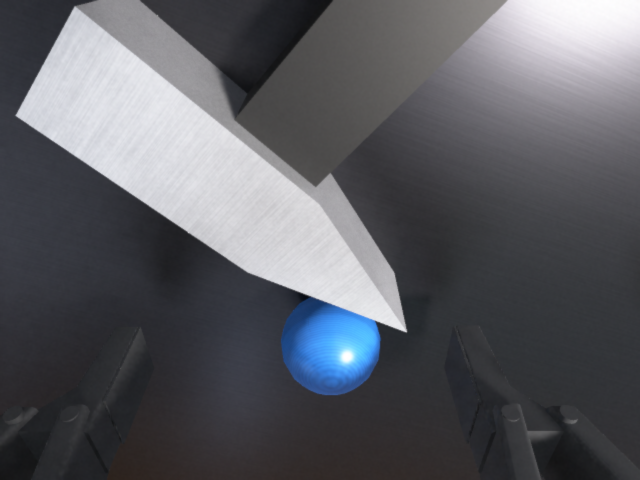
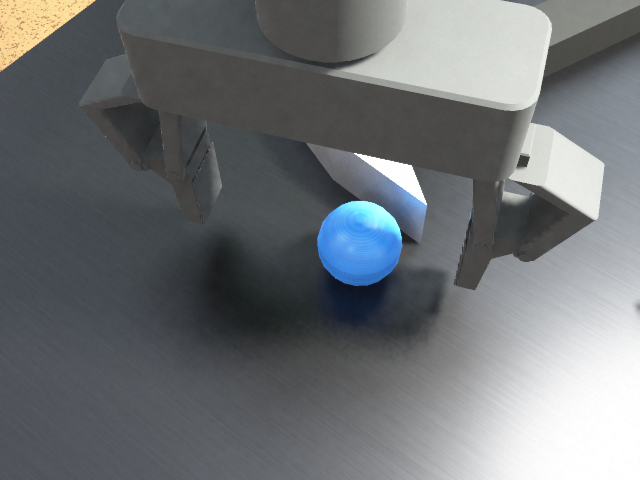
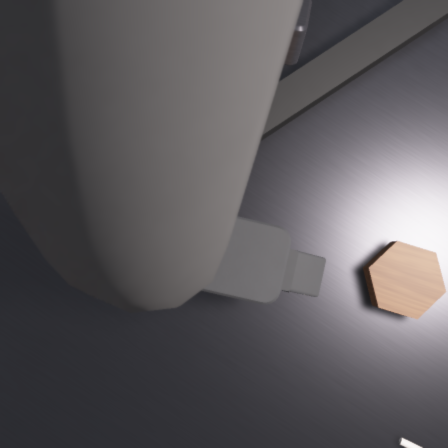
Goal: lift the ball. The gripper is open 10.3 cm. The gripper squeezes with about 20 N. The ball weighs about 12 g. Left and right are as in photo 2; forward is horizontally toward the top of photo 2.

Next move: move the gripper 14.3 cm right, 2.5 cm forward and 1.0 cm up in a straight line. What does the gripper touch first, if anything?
The hammer
